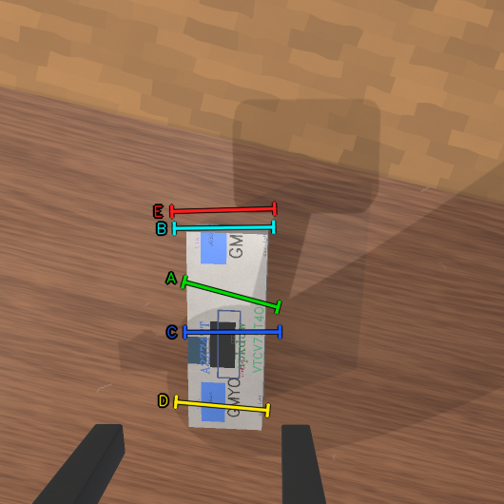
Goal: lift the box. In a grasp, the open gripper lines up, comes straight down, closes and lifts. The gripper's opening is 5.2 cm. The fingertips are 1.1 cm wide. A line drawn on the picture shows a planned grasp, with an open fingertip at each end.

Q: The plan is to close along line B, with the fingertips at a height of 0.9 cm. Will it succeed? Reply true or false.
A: true
